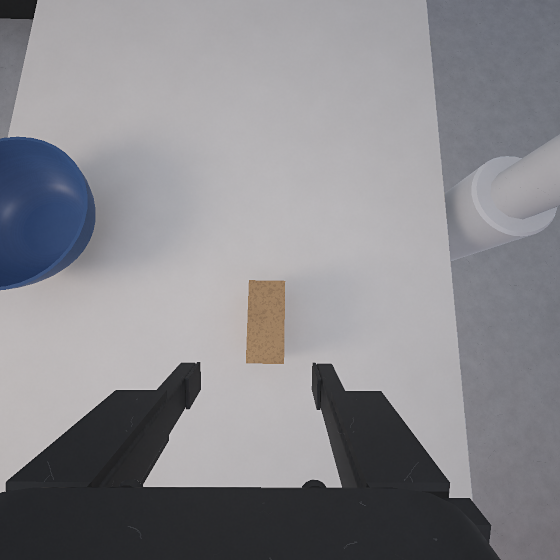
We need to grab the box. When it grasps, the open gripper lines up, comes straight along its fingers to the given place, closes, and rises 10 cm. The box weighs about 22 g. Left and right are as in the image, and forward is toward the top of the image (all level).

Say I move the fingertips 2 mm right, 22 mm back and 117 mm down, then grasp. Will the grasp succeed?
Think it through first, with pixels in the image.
Open fingertips: [240, 369] and [296, 370]
Their height above the table: 11 mm
Way in: clear.
Between the pads: nothing. They close 4 mm to the side of it.
Answer: No
